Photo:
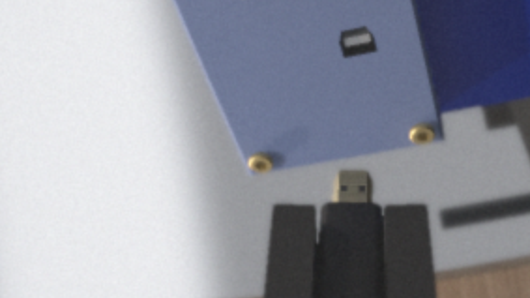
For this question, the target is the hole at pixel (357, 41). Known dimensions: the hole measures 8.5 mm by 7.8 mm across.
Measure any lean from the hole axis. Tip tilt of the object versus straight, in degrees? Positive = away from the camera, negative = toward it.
+2°
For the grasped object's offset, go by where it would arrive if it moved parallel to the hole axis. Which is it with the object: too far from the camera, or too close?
Too far from the camera, 8.3 mm.
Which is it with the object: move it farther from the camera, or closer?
Move it closer to the camera, 8.3 mm.
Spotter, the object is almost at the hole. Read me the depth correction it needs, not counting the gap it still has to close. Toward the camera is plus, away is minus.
+8.3 mm
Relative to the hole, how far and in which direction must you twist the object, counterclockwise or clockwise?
Twist it 14° counterclockwise.
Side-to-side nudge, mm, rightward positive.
1.1 mm
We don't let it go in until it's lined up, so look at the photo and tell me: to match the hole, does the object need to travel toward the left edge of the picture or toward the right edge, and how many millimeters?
Toward the right edge, 1.1 mm
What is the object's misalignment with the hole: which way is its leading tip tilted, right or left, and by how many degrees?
Right, 2 degrees
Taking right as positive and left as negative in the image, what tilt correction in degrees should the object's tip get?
-2°
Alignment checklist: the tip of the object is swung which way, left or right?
right
